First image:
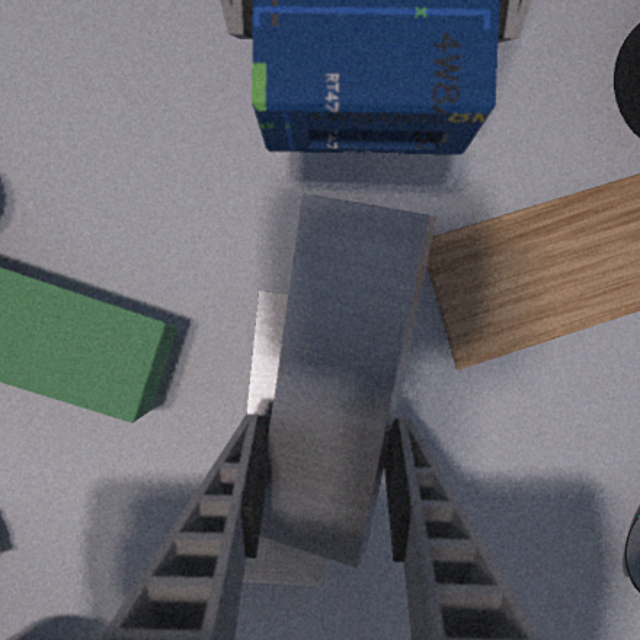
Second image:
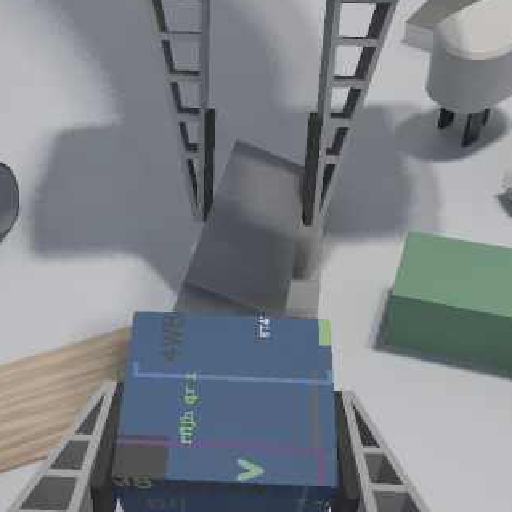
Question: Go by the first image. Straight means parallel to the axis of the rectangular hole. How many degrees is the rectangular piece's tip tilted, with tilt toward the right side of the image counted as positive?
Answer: 8.9°
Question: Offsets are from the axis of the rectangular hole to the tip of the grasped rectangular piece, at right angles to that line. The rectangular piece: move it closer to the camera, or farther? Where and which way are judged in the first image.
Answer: Closer
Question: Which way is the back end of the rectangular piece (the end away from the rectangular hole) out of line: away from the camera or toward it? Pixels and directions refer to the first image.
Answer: Away from the camera
